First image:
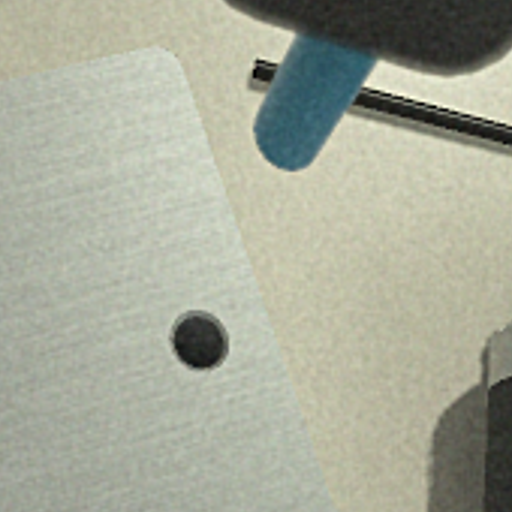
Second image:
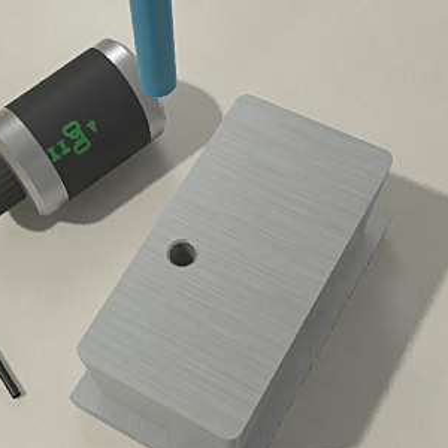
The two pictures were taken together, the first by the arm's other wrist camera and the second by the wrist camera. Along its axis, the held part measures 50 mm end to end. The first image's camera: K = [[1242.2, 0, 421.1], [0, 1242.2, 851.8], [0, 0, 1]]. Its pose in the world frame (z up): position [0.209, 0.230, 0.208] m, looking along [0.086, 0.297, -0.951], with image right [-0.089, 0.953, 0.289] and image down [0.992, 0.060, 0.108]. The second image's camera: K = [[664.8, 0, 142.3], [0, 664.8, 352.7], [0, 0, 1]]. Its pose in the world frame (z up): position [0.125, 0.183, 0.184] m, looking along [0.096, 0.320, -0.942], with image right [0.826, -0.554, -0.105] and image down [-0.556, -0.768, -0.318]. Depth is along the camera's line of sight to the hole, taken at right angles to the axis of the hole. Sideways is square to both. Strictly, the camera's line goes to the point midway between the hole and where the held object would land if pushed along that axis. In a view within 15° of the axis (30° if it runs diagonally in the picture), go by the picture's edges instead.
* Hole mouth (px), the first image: [199, 341]
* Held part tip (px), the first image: [287, 134]
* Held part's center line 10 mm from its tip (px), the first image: [316, 81]
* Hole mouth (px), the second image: [182, 253]
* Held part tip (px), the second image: [158, 82]
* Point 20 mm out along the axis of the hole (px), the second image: [177, 209]
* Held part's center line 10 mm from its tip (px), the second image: [153, 30]
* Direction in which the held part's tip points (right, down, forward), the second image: [0.10, 0.37, 0.93]
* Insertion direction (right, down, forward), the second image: [0.10, 0.32, 0.94]
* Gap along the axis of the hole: 58 mm
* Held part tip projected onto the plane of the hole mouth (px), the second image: [178, 254]
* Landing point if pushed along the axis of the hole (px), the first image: [202, 334]

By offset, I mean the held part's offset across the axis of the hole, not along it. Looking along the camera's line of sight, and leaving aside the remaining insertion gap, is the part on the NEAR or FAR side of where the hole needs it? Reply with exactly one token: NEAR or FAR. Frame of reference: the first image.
FAR

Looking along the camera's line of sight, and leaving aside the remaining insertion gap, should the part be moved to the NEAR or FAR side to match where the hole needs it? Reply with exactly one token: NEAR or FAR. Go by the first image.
NEAR

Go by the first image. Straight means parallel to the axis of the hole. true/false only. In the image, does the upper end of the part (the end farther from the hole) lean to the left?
false

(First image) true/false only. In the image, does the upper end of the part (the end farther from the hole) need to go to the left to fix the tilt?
true

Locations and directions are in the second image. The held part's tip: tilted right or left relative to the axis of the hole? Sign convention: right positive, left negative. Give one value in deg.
-1
